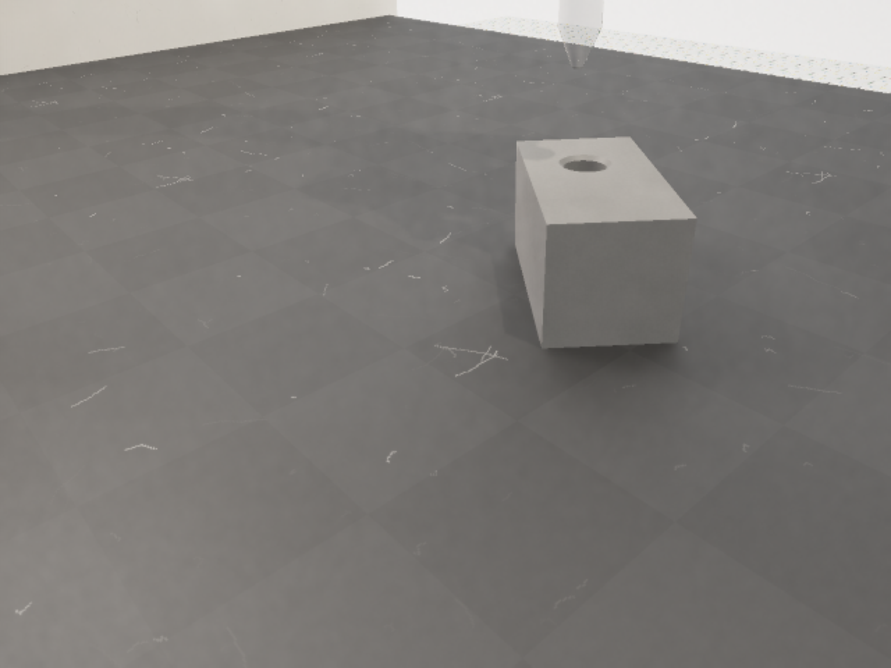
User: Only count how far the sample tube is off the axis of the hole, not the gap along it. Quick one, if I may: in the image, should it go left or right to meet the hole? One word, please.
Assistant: right
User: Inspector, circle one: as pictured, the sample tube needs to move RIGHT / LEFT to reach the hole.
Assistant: Right
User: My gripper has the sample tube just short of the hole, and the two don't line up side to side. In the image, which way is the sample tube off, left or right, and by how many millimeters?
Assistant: Left, 4.6 mm
